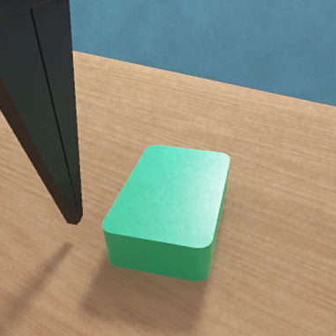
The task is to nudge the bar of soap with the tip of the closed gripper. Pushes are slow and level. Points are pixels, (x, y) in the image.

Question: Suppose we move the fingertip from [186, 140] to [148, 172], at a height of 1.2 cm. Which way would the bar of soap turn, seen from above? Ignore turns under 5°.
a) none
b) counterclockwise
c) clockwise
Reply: b
